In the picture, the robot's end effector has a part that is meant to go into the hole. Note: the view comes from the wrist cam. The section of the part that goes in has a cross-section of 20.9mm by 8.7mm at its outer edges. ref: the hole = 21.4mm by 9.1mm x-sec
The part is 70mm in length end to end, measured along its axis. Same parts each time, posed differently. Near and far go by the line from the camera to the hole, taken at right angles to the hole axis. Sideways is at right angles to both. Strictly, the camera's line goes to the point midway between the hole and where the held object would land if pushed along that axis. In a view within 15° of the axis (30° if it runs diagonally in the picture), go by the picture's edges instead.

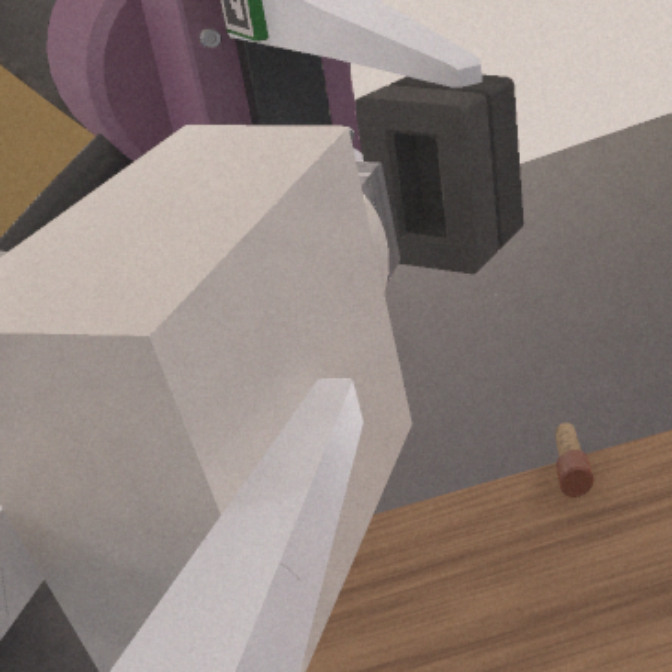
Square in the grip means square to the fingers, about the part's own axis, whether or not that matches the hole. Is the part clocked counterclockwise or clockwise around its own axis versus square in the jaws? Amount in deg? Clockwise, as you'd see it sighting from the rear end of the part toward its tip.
0 degrees
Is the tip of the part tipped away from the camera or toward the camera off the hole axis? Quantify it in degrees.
Away, 7 degrees
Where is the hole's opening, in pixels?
(418, 188)
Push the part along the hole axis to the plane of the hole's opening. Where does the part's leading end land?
(403, 186)

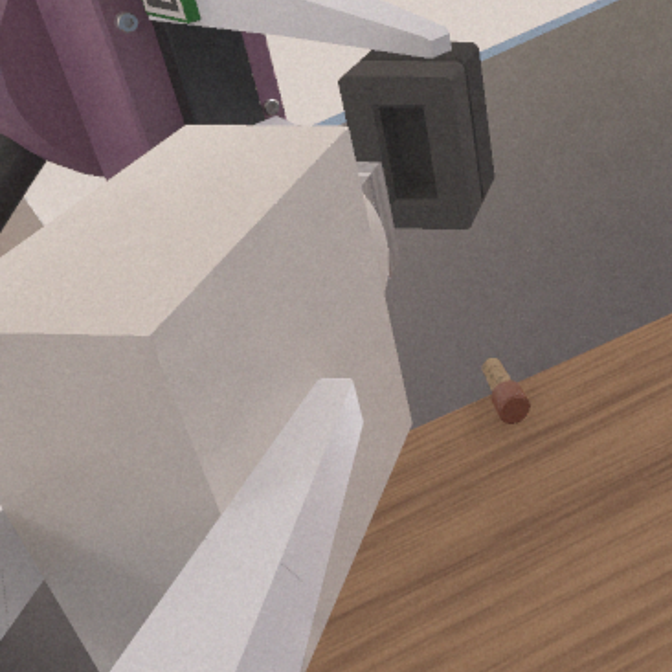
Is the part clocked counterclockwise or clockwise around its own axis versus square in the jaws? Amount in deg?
0 degrees
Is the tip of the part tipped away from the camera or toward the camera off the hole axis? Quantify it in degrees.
0 degrees
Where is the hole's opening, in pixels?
(408, 156)
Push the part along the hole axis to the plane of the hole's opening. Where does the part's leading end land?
(408, 156)

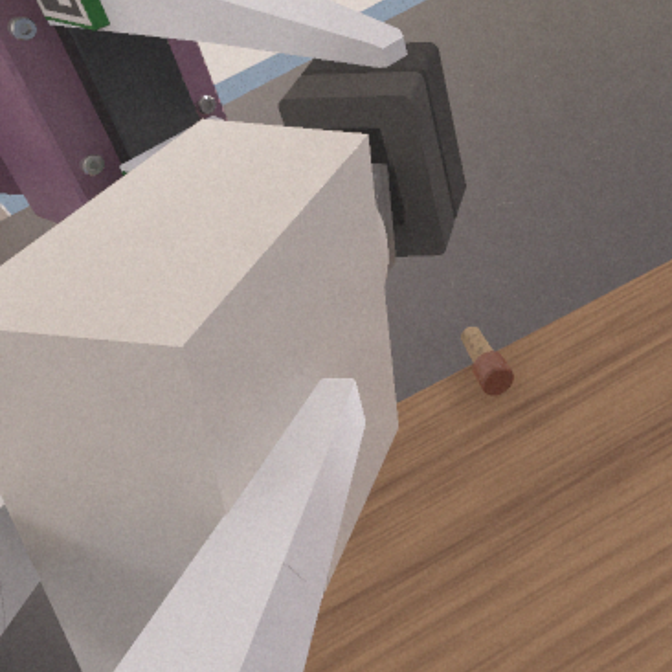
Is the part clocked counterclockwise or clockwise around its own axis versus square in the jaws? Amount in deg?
Clockwise, 5 degrees
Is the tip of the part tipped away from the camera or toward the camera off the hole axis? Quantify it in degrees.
Away, 3 degrees
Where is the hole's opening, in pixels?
(367, 182)
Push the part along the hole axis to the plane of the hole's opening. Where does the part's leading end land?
(373, 201)

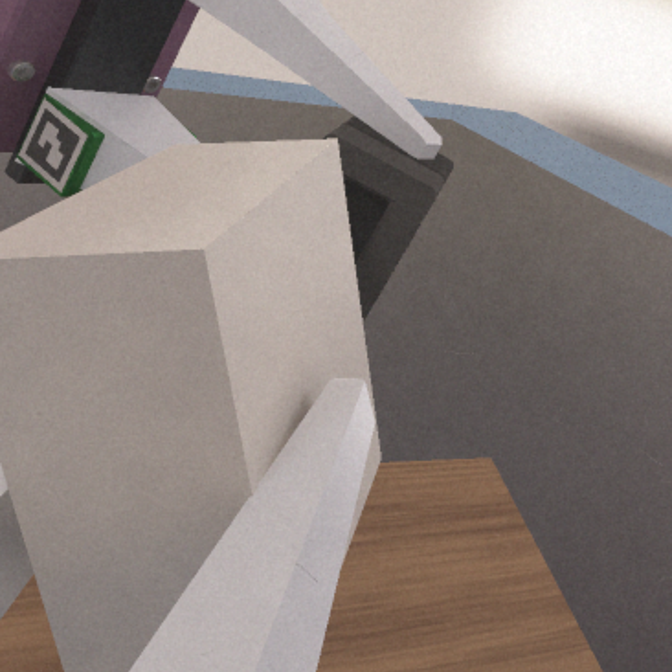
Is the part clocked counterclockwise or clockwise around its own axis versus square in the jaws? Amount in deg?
Counterclockwise, 1 degree
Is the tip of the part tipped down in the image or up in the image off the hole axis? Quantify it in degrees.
Up, 1 degree
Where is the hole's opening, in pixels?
(341, 237)
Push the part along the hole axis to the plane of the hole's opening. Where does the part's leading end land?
(338, 246)

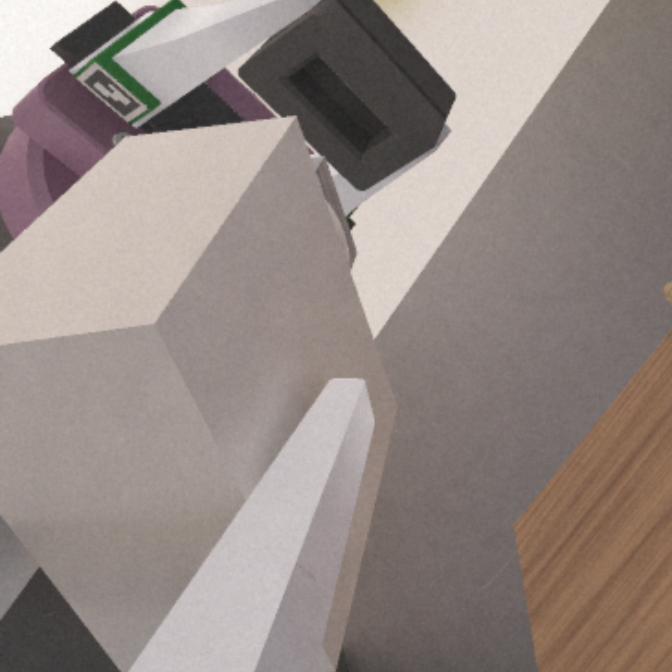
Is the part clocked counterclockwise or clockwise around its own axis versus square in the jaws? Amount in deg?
Counterclockwise, 4 degrees
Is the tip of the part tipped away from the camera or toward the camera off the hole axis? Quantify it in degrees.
Away, 7 degrees
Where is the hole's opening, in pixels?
(339, 109)
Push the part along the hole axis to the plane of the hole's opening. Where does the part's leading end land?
(362, 134)

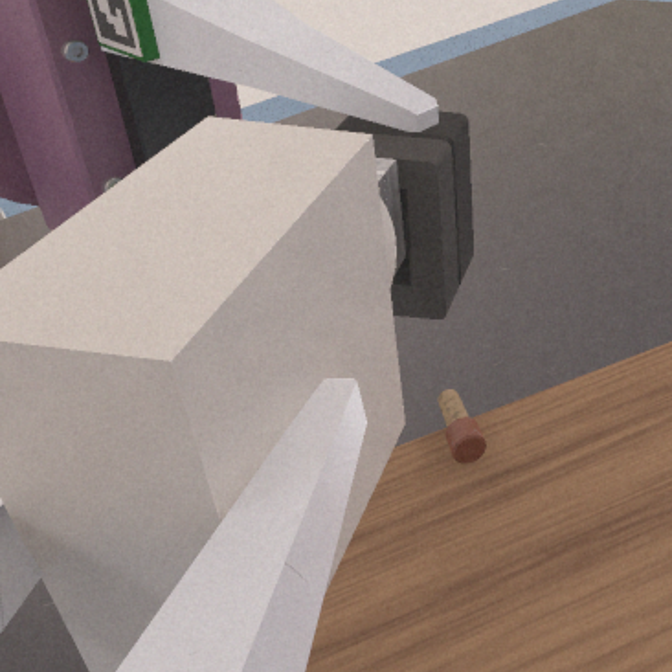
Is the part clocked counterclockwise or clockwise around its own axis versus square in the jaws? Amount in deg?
Clockwise, 5 degrees
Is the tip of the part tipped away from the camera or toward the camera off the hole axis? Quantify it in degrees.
Toward, 2 degrees
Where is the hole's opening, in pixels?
(381, 240)
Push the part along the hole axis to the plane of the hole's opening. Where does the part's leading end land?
(380, 203)

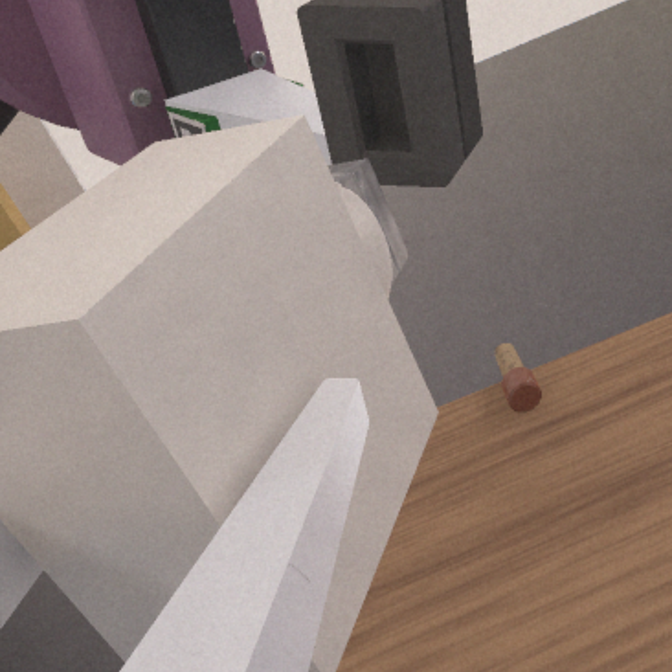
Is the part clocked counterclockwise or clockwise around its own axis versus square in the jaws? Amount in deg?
Counterclockwise, 11 degrees
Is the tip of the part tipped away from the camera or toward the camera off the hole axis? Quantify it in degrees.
Away, 2 degrees
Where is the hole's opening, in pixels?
(376, 101)
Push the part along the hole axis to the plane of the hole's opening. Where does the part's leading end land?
(389, 185)

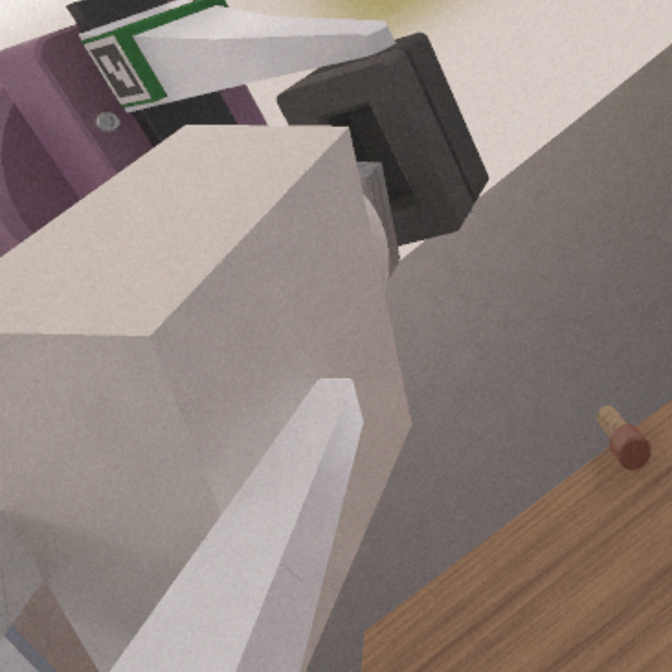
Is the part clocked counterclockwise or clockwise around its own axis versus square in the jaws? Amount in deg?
0 degrees
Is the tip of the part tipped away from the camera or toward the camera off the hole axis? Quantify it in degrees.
Toward, 2 degrees
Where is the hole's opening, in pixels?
(371, 164)
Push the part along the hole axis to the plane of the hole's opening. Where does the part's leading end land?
(383, 192)
